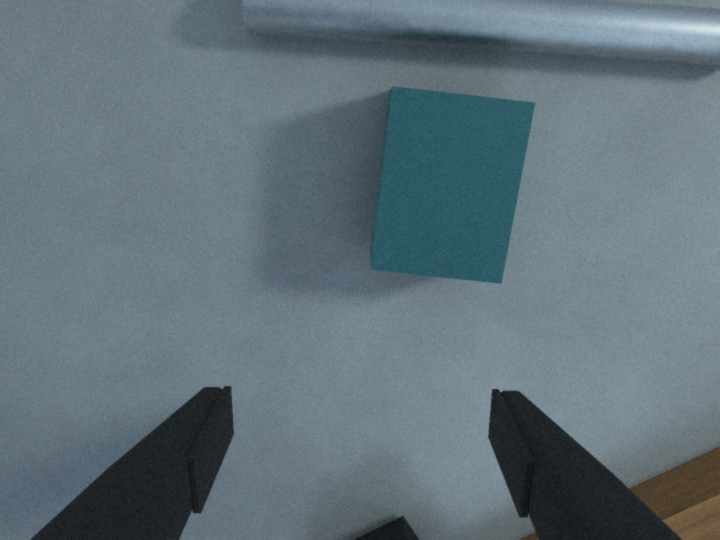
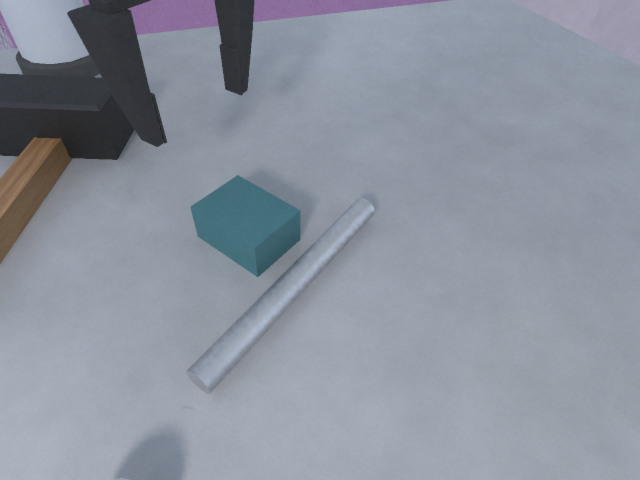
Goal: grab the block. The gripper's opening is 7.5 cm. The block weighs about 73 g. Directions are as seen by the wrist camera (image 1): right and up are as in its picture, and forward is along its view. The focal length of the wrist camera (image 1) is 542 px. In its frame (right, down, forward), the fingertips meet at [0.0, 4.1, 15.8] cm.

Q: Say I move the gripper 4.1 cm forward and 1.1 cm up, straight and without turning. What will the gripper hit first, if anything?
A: Nothing

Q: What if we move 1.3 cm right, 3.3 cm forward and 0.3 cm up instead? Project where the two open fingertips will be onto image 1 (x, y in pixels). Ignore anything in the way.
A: [291, 376] and [503, 379]

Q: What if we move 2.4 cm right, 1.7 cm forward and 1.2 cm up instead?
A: [318, 360] and [550, 363]
